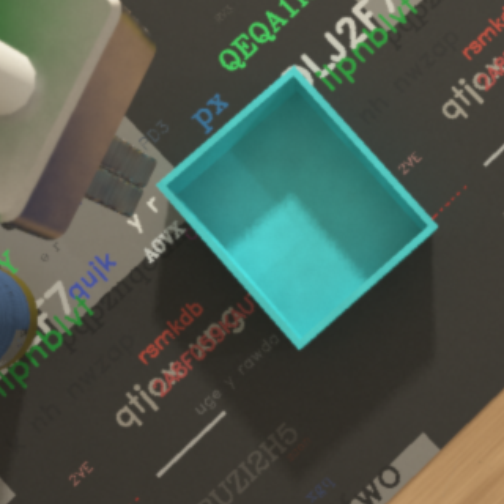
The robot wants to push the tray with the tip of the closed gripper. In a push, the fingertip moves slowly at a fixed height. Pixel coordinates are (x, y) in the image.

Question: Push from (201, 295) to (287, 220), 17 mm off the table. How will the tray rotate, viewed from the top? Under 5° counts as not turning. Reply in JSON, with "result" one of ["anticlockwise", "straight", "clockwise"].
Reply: {"result": "straight"}
